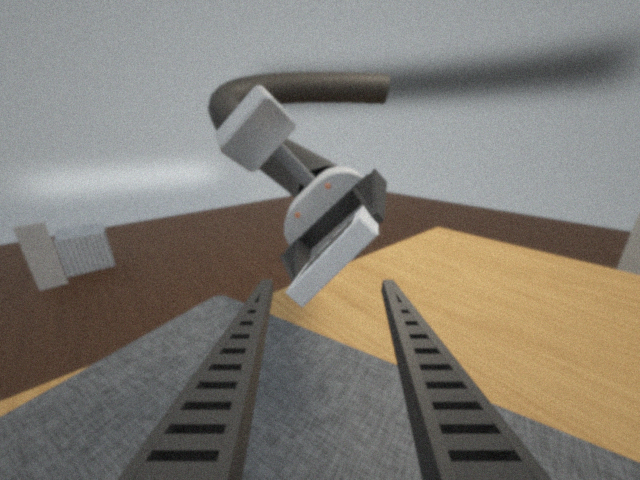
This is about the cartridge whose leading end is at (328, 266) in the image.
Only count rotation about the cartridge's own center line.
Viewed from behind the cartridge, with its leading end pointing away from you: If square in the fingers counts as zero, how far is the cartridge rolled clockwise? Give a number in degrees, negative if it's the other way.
4
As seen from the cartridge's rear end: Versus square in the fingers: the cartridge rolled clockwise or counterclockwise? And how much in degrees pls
4 deg clockwise
